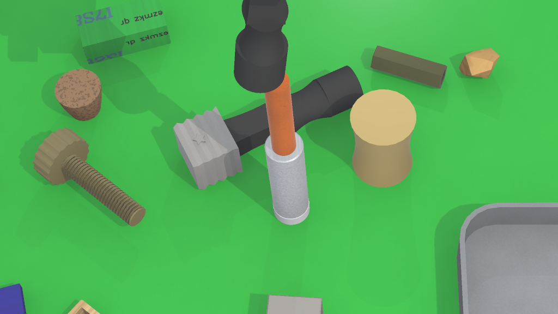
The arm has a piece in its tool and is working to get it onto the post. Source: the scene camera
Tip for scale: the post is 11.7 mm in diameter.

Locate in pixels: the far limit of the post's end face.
[274, 70]

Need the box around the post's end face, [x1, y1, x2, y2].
[262, 70, 289, 92]

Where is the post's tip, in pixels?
[276, 81]

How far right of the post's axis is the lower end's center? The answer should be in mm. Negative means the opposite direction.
-7

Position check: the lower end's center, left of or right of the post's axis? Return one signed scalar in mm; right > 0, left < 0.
-7

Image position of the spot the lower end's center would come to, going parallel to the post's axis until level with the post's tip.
[260, 82]

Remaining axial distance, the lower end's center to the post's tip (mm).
7 mm

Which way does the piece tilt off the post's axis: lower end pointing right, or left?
Left

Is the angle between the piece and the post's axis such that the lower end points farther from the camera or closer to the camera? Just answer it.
Closer

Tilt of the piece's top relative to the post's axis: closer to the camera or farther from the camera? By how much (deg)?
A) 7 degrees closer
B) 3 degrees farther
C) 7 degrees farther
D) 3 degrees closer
B

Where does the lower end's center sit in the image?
[259, 72]

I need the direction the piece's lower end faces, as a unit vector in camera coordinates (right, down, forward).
[-0.07, 0.55, 0.83]
